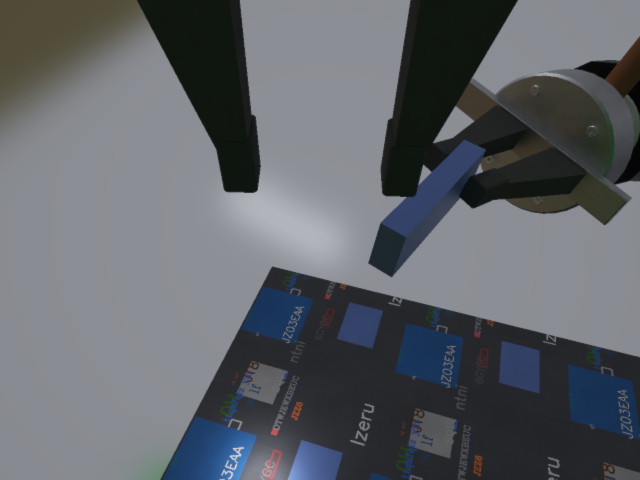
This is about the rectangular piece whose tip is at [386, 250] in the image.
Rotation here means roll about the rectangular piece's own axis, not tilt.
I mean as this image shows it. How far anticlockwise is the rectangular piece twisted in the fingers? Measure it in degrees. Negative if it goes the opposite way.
6
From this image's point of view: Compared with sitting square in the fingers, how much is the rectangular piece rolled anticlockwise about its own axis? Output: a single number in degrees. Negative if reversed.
6
